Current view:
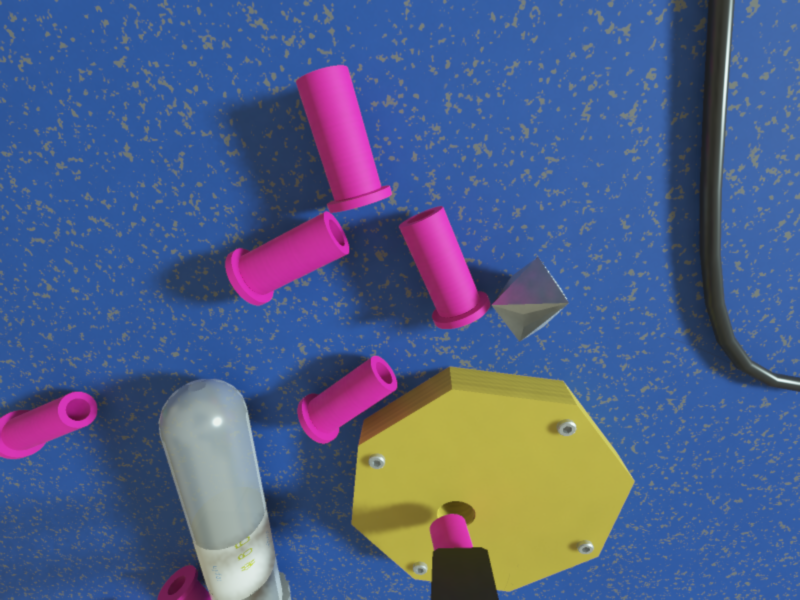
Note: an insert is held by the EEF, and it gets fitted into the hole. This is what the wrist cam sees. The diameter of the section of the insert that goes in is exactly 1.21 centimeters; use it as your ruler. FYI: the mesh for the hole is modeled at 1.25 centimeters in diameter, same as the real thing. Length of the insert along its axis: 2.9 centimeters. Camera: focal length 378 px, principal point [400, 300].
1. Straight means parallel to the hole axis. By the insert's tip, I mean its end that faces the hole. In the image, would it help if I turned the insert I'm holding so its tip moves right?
Yes
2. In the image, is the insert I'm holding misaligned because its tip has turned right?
No
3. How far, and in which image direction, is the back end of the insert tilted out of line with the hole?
11° to the right
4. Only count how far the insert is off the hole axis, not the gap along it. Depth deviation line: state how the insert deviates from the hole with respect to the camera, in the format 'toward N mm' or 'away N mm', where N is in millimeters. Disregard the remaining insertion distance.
toward 2.7 mm
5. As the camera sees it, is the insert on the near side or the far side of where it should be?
the near side
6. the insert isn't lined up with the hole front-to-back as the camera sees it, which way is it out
forward, toward the camera
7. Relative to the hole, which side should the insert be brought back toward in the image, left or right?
Right
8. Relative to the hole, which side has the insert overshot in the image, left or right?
Left
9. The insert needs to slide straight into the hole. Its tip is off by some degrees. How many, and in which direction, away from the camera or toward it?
5 degrees, toward the camera.
